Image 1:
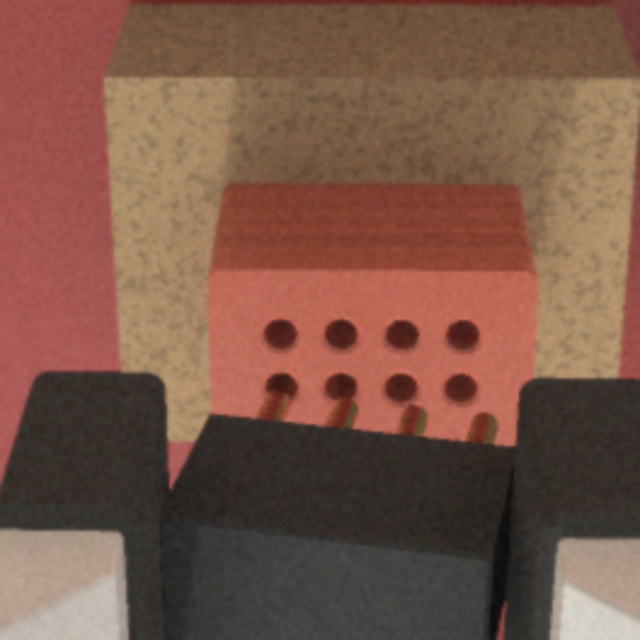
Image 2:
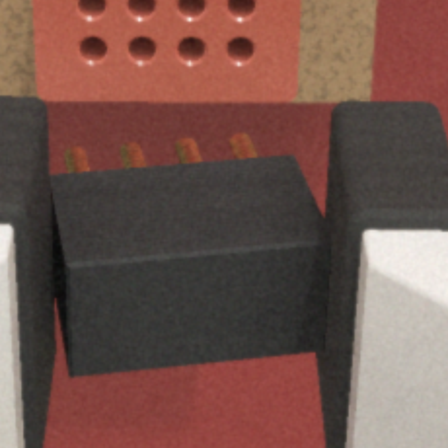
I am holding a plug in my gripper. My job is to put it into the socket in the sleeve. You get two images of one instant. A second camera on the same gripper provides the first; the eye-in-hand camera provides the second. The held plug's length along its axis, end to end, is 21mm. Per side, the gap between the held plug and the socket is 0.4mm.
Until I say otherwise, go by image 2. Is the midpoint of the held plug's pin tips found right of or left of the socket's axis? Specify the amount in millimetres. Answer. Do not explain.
0.2 mm left

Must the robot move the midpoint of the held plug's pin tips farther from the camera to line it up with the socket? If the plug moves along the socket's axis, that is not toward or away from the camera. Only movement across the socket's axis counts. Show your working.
Image 2: leading end at (157,173), socket at (166,28)
Image 1: leading end at (379,443), socket at (371,362)
Let g be the gap along the axis, d the offset away from image 2's camera, and s the offset to the right in image 2
s ≈ -0.2 mm
In image 2 it looks 13.3 mm out along the axis: 0.44 g + 0.9 d = 13.3
In image 1 it looks 5.9 mm out along the axis: 0.47 g - 0.88 d - 0.06 s = 5.9
Solving: g = 21.0 mm, d = 4.5 mm
Answer: no

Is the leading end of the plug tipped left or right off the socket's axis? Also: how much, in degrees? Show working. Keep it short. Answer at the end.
Leading end at (157,173)
20 mm back along its center line: (198,301)
If it were straight, that would be at (151,303)
The difference has a component of 46.2 px right
At about 12.46 px/mm, that's 46.2 / 12.46 = 3.7 mm
Its back end leans asin(3.7 / 20) = 11° that way, so its leading end points left
Answer: 11° left

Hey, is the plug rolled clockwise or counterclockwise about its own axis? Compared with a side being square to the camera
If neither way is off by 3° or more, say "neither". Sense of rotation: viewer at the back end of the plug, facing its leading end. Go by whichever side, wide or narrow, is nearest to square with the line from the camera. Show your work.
Across its leading end, its midline runs from (67,180) to (247,165)
Square to the camera, that would run from (70,200) to (245,145)
So it's rolled about 15° clockwise
Answer: clockwise

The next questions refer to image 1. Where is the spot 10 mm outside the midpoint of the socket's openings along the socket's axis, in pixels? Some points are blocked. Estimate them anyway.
(372,422)

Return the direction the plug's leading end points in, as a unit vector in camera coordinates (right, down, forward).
[0.21, -0.45, 0.87]

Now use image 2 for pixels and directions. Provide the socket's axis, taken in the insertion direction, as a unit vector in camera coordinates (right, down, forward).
[0.02, -0.46, 0.89]

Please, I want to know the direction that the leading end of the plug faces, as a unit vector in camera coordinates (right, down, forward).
[-0.17, -0.46, 0.87]

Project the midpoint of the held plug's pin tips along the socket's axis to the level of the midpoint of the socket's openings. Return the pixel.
(162,67)

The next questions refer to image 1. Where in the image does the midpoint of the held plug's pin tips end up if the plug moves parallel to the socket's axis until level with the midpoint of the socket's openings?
(376,314)

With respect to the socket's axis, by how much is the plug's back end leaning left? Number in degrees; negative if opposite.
11
